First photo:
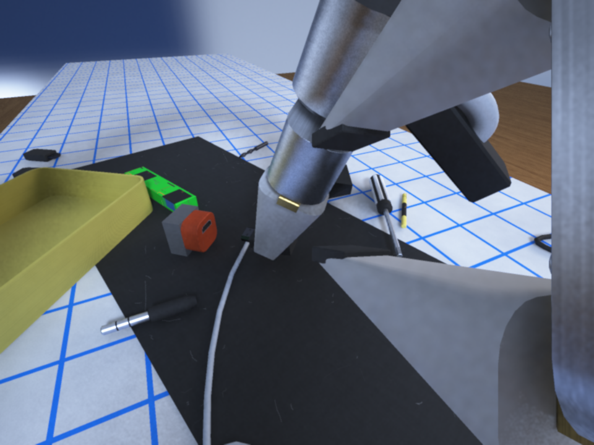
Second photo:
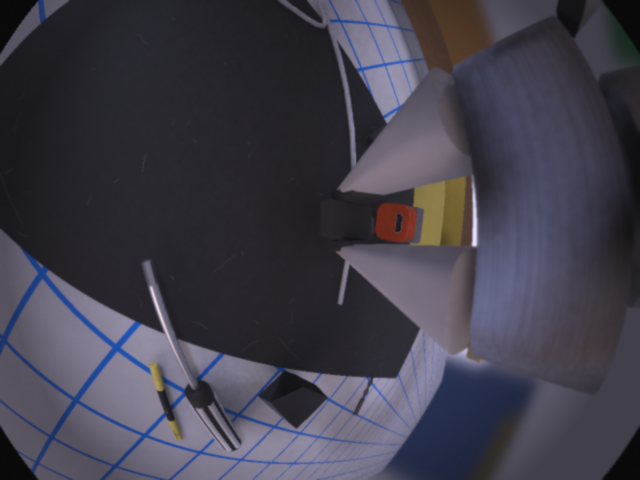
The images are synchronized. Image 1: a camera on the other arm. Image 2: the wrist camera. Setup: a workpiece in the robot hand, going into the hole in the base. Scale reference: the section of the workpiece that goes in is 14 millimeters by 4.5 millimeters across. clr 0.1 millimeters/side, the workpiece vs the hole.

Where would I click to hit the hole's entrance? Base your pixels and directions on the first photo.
(206, 226)

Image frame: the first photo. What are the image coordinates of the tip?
(244, 233)

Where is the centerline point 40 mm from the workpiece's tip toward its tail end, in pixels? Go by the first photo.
(288, 242)

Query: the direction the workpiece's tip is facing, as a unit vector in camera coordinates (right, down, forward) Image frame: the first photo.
[-0.95, -0.18, 0.27]

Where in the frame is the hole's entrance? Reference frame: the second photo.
(398, 223)

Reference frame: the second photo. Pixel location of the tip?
(371, 225)

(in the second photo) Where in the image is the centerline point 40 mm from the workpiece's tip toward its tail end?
(332, 218)

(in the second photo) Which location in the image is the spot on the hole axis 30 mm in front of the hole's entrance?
(379, 220)

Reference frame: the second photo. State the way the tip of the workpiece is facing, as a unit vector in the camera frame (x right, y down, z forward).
[0.70, 0.05, 0.71]

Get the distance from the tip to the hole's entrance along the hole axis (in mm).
32.7 mm

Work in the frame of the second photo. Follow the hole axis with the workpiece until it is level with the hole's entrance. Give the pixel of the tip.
(393, 227)

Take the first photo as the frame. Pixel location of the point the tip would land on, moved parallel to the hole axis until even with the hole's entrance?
(209, 227)

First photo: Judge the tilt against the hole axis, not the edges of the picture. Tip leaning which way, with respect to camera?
Away from the camera.

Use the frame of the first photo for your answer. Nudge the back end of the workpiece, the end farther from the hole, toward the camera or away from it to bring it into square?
Away from it

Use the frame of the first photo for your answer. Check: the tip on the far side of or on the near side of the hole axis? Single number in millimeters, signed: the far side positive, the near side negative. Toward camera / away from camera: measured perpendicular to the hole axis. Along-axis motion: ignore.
+6.0

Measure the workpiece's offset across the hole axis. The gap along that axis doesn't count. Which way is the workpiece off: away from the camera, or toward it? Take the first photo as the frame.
away

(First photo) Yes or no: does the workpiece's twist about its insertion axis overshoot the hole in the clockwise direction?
No
